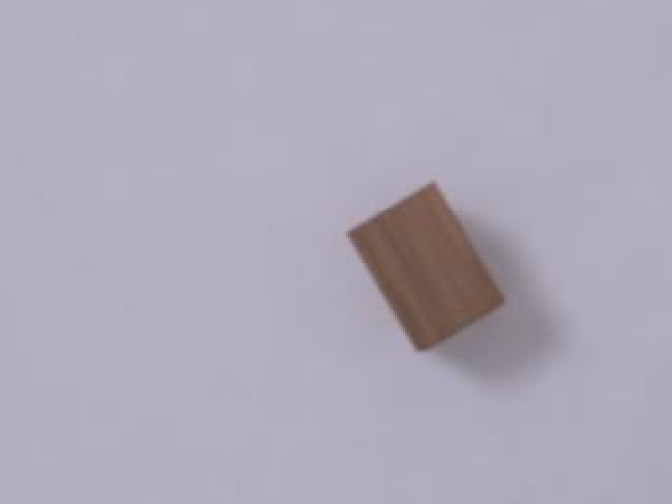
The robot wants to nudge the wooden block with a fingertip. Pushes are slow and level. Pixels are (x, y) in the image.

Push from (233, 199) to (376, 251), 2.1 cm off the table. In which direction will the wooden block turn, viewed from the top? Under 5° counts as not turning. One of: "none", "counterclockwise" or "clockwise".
none
